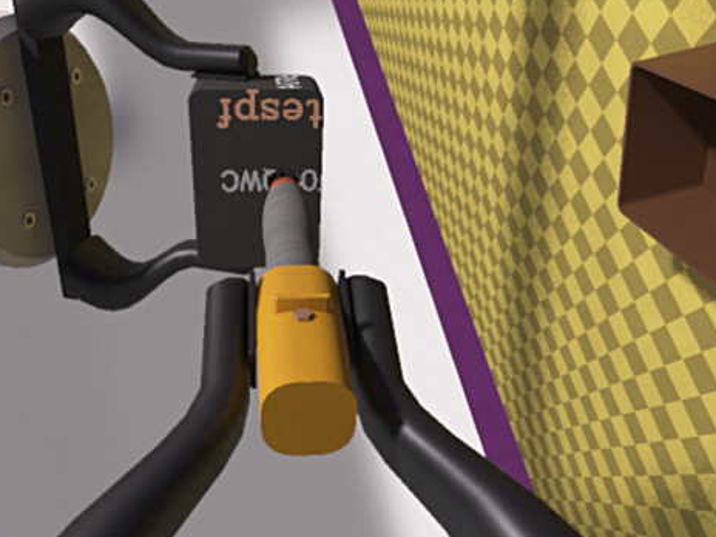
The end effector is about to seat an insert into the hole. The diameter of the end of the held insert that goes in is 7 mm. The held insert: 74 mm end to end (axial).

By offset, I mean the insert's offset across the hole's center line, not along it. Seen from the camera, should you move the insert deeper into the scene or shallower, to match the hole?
Deeper
